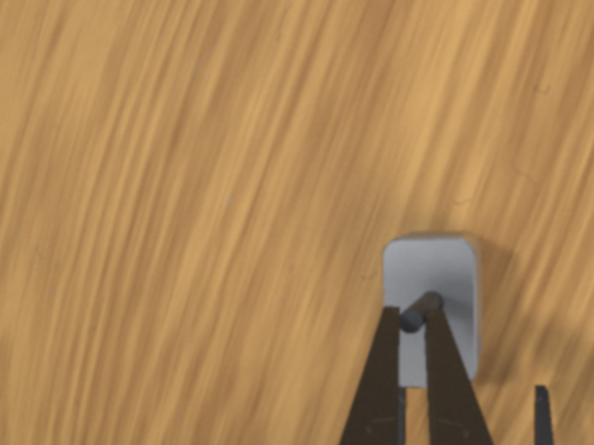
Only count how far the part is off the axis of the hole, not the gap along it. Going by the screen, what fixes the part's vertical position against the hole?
Bring it lower

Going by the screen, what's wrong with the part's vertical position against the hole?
It's high

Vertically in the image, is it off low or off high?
High

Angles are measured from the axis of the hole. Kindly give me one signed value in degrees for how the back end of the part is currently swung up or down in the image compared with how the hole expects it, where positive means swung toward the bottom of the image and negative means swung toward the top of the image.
-3.2°

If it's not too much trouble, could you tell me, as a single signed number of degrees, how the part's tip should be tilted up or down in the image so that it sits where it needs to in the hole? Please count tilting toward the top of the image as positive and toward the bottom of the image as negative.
+3.2°

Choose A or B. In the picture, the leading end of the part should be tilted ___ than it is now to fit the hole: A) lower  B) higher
B
